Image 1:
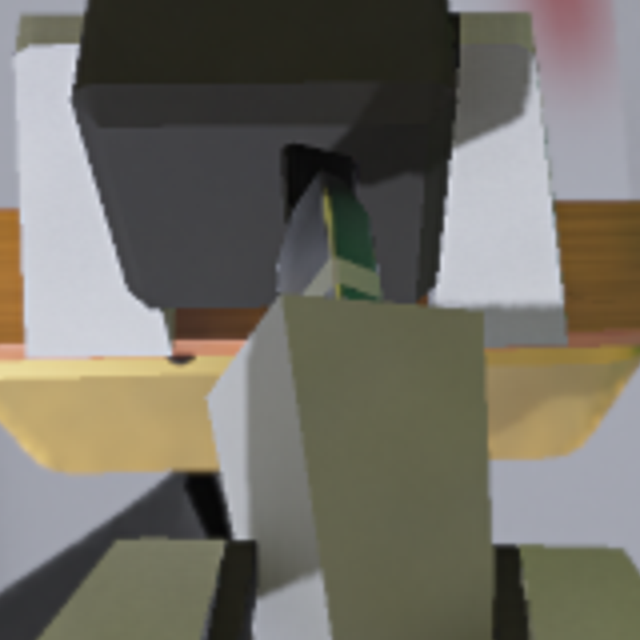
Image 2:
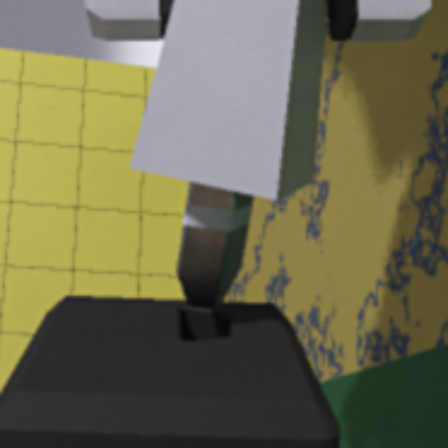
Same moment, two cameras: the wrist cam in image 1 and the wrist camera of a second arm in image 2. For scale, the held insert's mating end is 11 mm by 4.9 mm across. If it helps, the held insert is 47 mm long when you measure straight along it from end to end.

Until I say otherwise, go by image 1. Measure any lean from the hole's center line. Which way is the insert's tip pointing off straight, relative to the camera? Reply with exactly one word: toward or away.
toward
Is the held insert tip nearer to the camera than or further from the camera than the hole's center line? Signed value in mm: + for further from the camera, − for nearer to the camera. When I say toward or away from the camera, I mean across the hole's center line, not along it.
-1.9
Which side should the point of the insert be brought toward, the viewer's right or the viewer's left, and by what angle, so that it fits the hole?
The viewer's right, 6°
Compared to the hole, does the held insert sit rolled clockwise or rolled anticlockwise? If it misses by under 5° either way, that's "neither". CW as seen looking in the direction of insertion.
clockwise
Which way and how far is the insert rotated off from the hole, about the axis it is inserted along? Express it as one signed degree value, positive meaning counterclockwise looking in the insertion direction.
-23°
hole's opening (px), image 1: (321, 187)
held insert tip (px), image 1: (321, 193)
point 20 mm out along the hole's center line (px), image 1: (320, 408)
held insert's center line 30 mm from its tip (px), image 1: (365, 561)
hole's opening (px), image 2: (206, 322)
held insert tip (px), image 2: (207, 301)
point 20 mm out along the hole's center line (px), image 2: (216, 141)
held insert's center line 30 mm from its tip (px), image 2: (252, 28)
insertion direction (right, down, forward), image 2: [-0.05, 0.97, 0.22]
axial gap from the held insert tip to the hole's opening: 1.8 mm
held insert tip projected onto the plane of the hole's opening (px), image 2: (206, 317)
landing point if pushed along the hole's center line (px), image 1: (321, 174)
